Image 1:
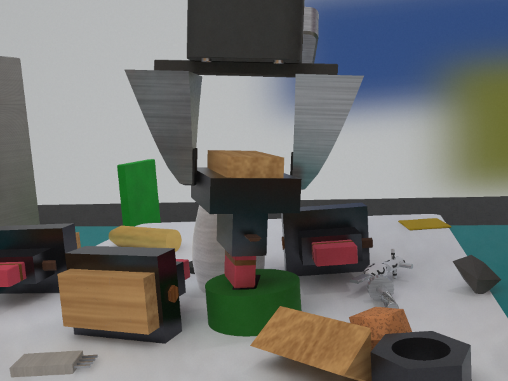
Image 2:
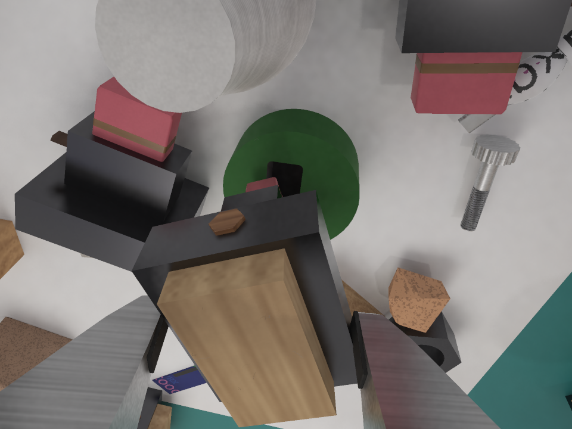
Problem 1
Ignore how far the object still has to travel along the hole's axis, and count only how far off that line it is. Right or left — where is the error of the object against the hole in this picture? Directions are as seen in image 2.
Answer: Left

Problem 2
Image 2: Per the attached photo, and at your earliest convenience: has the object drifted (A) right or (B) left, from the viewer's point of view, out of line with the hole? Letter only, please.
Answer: B

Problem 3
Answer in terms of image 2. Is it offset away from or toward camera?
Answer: Away

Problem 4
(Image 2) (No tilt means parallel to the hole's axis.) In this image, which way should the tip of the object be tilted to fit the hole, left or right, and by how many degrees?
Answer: Right, 6 degrees

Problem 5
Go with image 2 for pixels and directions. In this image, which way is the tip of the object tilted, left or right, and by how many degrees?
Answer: Left, 6 degrees

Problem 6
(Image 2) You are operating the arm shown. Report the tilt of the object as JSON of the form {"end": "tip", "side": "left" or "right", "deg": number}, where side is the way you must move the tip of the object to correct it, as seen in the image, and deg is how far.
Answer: {"end": "tip", "side": "right", "deg": 6}

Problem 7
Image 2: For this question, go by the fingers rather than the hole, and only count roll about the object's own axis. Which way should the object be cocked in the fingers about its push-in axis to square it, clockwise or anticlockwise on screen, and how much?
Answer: clockwise, 21°

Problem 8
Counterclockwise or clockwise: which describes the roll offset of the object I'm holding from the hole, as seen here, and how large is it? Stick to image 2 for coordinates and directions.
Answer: Counterclockwise, 21°.

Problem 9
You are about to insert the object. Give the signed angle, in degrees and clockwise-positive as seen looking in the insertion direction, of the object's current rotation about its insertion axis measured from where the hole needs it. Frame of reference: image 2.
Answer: -21°
